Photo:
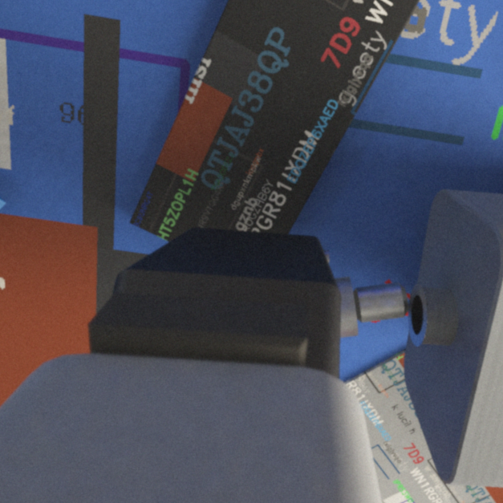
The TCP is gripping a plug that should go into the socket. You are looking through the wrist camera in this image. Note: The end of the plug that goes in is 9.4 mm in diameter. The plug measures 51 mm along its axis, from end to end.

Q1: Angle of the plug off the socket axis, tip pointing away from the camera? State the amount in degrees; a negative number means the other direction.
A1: -6
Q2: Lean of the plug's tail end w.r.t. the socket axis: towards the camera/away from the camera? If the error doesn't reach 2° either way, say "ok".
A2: away
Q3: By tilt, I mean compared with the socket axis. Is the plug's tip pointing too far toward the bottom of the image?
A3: No
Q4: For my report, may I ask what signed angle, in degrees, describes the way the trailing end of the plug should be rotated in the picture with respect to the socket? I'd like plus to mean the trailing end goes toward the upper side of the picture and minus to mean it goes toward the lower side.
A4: +11°
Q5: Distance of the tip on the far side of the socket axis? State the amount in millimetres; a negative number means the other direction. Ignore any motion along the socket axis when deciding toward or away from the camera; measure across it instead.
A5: 7
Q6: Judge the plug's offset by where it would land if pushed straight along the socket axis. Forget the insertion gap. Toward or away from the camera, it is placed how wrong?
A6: Too far away from the camera
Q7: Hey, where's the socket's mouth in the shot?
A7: (417, 314)
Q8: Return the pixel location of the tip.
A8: (405, 299)
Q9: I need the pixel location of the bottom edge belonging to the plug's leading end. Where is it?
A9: (407, 311)
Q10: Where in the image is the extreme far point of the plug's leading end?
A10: (403, 298)
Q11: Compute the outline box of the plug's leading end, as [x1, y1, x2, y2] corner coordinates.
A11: [402, 286, 408, 311]
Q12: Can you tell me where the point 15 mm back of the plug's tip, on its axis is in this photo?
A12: (349, 306)
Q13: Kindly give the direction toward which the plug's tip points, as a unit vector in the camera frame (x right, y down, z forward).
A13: [0.99, -0.14, -0.04]
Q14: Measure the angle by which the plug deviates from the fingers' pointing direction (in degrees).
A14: 90°
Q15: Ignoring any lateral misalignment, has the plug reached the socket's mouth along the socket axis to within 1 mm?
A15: yes
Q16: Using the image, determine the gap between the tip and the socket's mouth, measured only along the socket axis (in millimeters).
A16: 1 mm
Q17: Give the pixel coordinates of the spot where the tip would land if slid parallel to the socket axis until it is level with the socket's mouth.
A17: (408, 299)
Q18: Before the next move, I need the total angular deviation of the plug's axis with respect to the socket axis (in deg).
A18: 13°
